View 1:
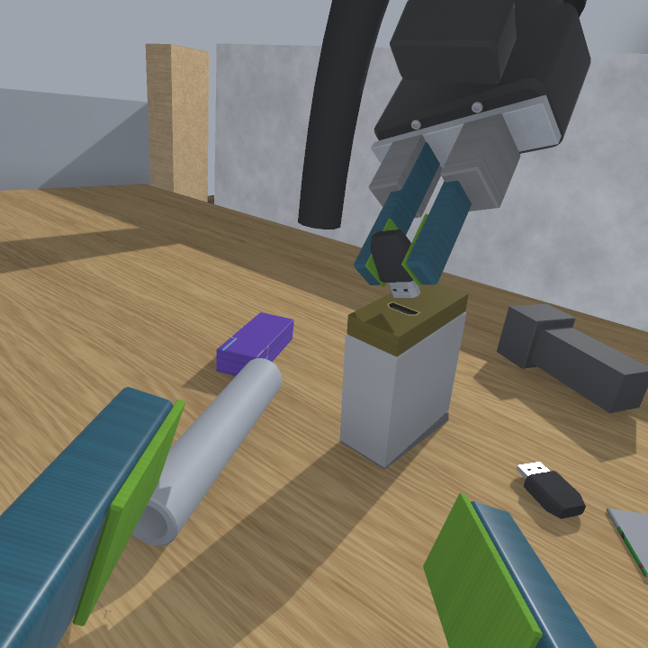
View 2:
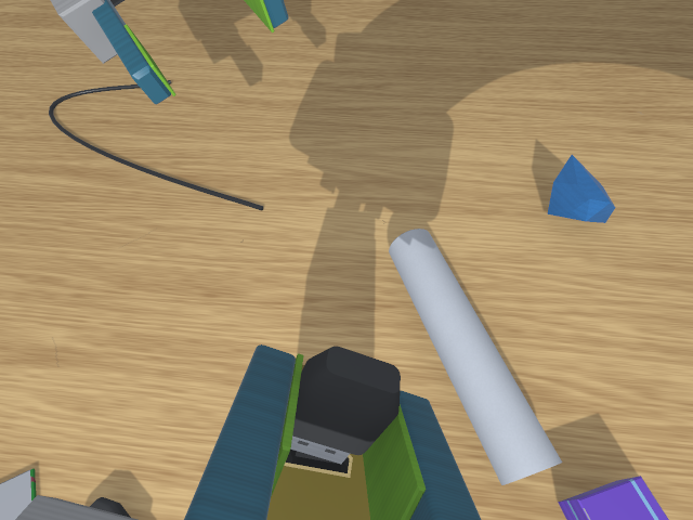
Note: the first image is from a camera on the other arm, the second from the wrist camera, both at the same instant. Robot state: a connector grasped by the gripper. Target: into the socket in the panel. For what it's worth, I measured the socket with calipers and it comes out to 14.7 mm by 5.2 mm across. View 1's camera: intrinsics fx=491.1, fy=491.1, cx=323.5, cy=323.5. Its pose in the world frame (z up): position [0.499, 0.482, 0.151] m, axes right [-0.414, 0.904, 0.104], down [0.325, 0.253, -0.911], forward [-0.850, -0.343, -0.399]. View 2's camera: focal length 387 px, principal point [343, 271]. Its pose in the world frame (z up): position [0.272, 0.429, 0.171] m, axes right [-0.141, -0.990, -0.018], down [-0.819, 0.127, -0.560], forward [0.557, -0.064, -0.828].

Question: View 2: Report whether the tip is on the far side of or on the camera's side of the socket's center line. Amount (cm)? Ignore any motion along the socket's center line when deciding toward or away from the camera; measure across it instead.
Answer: far side, 0.04 cm
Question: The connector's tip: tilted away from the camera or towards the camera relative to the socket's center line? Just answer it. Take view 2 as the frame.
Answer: towards
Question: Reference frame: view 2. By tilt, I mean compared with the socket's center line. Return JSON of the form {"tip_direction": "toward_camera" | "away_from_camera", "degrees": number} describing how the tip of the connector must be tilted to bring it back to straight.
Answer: {"tip_direction": "away_from_camera", "degrees": 3}
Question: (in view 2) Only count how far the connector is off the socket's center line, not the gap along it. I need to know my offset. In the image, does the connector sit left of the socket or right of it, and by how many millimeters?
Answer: Left of it, 0.8 mm
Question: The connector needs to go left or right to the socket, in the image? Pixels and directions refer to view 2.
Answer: Right
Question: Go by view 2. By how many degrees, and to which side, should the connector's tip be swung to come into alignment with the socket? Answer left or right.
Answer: 21 degrees, right
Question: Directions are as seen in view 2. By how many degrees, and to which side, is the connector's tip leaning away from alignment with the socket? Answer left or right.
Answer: 21 degrees, left
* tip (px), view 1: [405, 295]
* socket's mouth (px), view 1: [402, 309]
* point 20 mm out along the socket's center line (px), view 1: [406, 269]
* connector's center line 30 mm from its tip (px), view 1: [386, 235]
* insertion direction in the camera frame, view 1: [-0.03, 0.88, 0.48]
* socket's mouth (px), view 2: [318, 456]
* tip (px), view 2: [312, 445]
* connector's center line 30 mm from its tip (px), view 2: [362, 371]
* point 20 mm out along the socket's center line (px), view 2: [313, 426]
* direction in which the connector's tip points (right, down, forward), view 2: [-0.34, 0.71, 0.62]
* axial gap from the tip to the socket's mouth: 0.72 cm
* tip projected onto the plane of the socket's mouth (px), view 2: [314, 455]
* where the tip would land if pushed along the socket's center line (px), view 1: [403, 309]
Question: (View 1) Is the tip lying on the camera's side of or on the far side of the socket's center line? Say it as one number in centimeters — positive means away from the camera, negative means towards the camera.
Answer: -0.05
